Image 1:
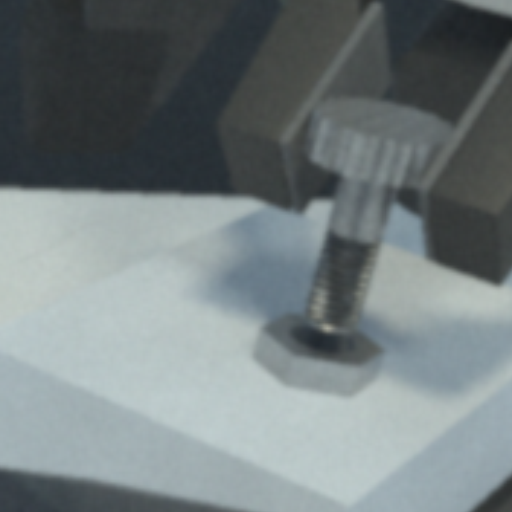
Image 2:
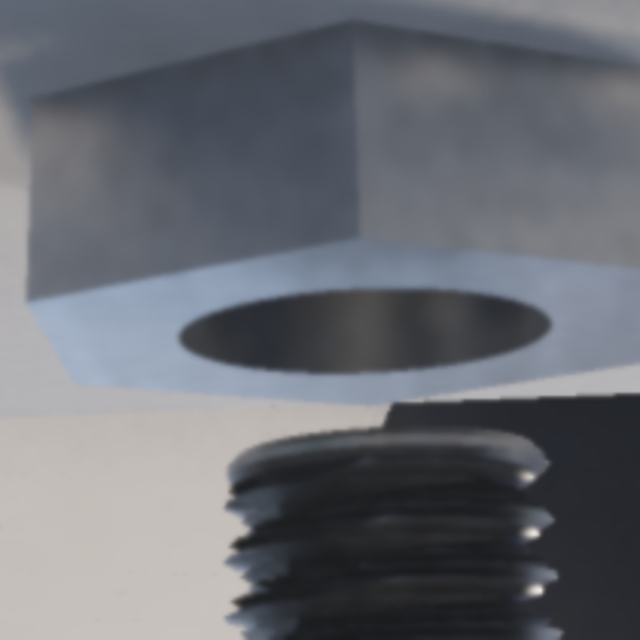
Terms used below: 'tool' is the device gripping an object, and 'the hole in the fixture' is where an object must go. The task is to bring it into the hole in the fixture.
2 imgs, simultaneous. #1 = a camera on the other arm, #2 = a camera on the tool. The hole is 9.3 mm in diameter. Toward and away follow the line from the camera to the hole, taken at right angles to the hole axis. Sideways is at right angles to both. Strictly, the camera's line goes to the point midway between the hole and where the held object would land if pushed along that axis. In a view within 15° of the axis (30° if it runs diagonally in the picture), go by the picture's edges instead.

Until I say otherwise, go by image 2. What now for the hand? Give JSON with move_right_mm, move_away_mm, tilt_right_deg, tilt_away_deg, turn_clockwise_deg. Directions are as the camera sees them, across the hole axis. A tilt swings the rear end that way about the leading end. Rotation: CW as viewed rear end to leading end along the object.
{"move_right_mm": -0.4, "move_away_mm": 0.0, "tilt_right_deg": 0, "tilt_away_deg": 0, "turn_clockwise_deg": 0}
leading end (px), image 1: [329, 321]
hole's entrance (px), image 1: [322, 338]
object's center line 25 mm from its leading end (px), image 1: [376, 155]
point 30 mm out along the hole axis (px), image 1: [378, 139]
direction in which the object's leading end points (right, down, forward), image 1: [-0.12, 0.87, 0.48]
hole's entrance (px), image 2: [365, 334]
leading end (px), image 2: [385, 455]
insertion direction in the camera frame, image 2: [-0.04, -0.88, 0.47]
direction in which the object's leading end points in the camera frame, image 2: [-0.04, -0.88, 0.47]
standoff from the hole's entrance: 2.9 mm
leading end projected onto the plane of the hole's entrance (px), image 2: [380, 333]
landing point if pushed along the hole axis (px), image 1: [324, 339]
